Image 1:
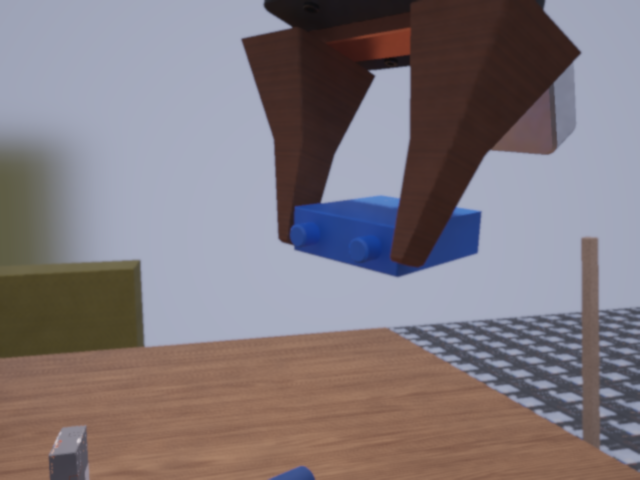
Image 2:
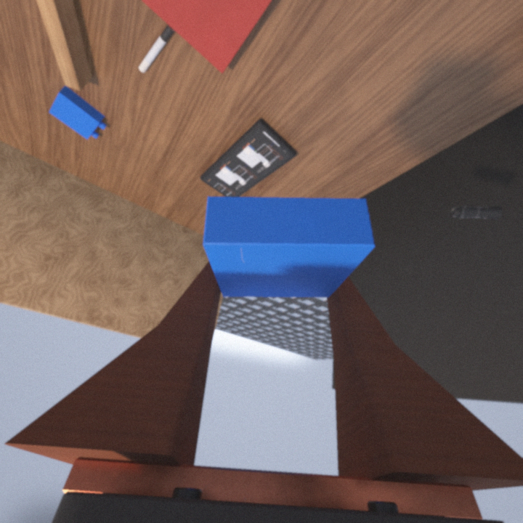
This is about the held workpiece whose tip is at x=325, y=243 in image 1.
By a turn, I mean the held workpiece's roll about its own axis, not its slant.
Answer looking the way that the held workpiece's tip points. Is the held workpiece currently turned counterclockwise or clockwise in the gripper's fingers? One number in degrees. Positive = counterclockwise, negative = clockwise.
4
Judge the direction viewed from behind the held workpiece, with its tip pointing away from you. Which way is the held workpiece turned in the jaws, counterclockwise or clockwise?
counterclockwise
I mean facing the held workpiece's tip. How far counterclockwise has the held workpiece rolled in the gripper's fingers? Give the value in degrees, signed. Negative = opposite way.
-4
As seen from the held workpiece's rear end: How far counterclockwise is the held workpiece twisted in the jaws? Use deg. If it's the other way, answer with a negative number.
4
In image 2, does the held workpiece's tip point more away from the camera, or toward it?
away
